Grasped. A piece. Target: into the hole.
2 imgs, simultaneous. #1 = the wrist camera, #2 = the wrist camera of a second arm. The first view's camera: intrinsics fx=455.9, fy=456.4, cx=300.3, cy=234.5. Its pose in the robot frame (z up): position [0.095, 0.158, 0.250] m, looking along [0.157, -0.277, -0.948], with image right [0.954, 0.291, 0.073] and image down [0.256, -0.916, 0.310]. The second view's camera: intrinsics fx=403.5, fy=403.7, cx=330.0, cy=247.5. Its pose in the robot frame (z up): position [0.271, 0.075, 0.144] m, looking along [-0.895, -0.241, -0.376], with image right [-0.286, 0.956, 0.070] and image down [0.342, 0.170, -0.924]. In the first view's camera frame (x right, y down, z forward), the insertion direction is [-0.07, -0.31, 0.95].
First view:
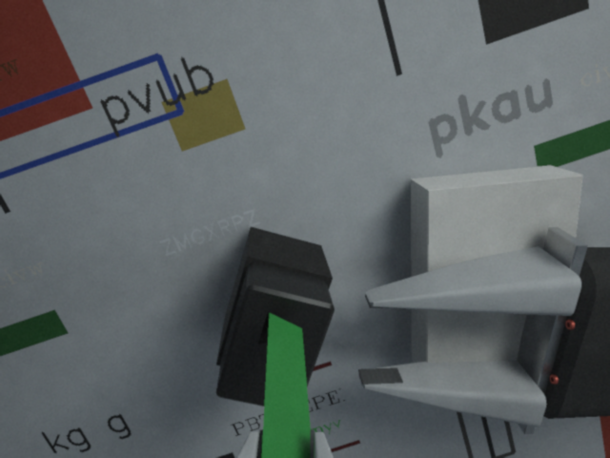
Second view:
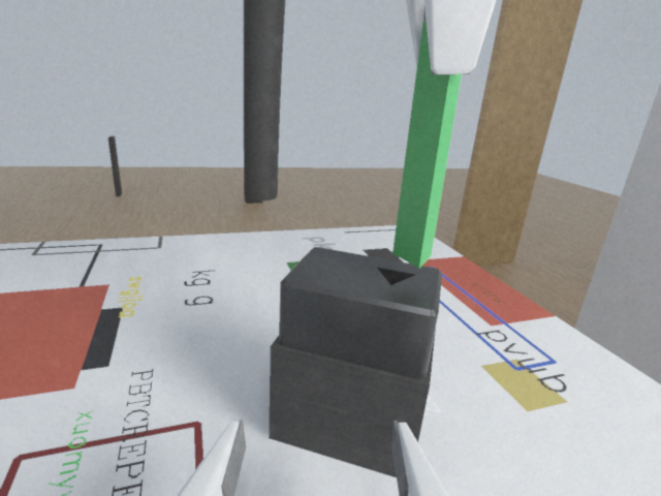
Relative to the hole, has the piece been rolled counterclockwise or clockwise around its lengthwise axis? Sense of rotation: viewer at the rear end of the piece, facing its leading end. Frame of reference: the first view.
Counterclockwise
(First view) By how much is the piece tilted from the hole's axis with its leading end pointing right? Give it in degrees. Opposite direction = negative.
2
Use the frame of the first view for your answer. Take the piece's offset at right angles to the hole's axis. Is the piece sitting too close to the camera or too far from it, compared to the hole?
Too close
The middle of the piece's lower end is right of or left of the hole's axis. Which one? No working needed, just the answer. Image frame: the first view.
Right
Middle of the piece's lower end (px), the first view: (280, 329)
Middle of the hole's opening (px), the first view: (273, 331)
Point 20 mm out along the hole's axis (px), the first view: (273, 357)
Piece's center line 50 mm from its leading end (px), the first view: (280, 412)
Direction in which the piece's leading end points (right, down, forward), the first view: [-0.04, -0.31, 0.95]
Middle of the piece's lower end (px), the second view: (414, 259)
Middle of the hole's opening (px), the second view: (394, 275)
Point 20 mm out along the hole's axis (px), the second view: (401, 227)
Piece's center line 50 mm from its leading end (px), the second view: (435, 121)
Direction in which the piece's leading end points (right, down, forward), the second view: [-0.07, 0.94, 0.35]
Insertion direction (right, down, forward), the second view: [-0.07, 0.92, 0.38]
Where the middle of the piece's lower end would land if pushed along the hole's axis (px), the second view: (410, 279)
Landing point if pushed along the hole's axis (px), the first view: (279, 318)
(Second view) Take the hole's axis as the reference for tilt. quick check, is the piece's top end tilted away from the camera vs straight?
yes
